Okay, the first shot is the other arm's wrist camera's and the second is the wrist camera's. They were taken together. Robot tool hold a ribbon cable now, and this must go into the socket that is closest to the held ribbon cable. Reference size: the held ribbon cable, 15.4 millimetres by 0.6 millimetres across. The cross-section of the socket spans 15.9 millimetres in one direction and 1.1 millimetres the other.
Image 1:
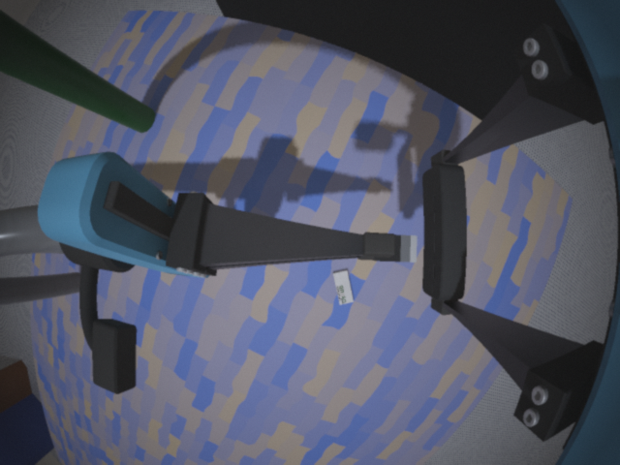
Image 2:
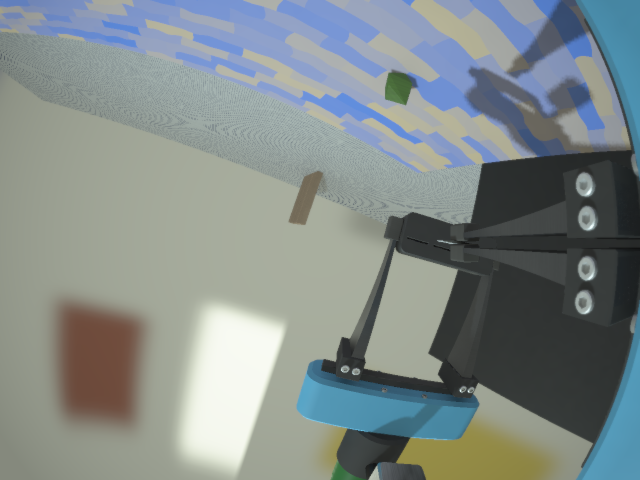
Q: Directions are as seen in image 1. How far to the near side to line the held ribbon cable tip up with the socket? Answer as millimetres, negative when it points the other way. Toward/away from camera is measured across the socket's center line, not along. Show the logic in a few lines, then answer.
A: Image 1: tip at (416, 249), socket at (434, 244)
Image 2: tip at (446, 242), socket at (443, 248)
Let g be the gap along the axis, d the offset away from image 1's camera, and s the offset downward in image 1
s ≈ 2.6 mm
In image 1 it looks 10.9 mm out along the axis: 0.91 g + 0.41 d = 10.9
In image 2 it looks -3.8 mm across the axis (down is positive): -0.96 d - 0.27 s = -3.8
Solving: g = 10.5 mm, d = 3.2 mm
=> 3.2

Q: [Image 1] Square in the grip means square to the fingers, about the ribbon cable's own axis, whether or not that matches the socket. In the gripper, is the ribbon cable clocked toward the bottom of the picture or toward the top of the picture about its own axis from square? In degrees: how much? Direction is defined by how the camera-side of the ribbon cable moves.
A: Down, 10°

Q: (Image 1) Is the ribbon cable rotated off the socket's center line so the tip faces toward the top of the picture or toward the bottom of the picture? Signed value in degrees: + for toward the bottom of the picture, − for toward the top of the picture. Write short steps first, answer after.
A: Tip at (416, 249)
10 mm back along its center line: (400, 248)
If it were straight, that would be at (400, 249)
The difference has a component of 0.8 px toward the top of the picture
At about 1.75 px/mm, that's 0.8 / 1.75 = 0.5 mm
Its back end leans asin(0.5 / 10) = 3° that way, so its tip points toward the bottom of the picture
=> 3

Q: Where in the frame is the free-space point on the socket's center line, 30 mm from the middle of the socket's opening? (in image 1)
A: (385, 244)

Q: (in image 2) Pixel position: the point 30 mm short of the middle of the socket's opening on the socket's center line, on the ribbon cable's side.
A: (462, 246)

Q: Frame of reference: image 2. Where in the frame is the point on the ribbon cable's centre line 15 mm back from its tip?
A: (457, 242)

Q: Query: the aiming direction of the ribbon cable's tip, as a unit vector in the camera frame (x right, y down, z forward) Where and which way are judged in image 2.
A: [0.01, 0.01, 1.00]

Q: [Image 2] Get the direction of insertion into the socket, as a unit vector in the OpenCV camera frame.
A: [0.05, 0.06, 1.00]

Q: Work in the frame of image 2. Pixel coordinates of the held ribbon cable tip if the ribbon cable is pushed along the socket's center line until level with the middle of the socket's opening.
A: (441, 243)

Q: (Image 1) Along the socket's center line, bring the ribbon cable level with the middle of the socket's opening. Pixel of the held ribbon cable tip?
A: (432, 248)

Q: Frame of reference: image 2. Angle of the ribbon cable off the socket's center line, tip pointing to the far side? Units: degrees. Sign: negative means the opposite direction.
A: -2
